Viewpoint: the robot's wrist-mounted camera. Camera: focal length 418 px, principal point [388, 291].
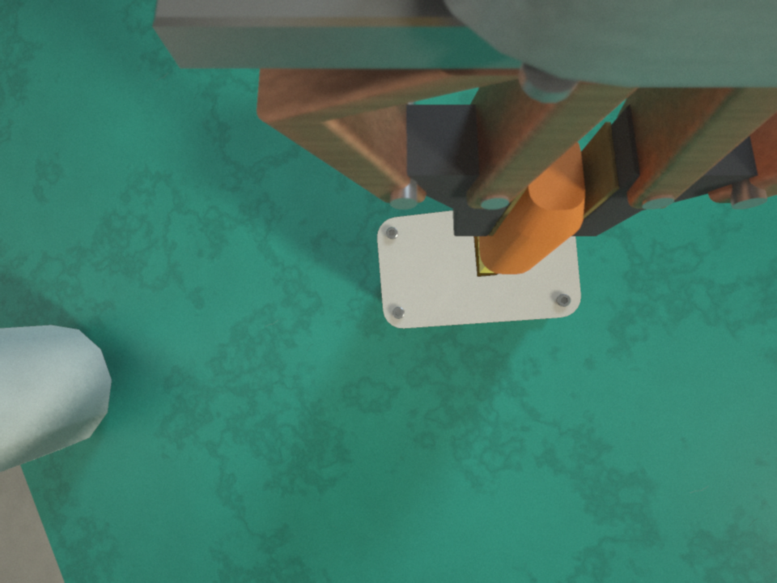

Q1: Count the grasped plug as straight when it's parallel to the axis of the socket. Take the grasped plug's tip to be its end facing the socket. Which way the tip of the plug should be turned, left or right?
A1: It should be turned to the right.
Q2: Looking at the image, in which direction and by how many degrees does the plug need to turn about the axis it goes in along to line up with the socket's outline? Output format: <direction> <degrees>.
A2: counterclockwise 3.6
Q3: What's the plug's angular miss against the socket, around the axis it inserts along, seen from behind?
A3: 3.6 degrees clockwise
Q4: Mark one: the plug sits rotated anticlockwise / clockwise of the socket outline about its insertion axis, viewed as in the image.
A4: clockwise
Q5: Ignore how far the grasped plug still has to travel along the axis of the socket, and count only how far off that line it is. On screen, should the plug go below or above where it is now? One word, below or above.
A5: above
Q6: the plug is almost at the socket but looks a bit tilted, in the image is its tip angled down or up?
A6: its tip is angled down.
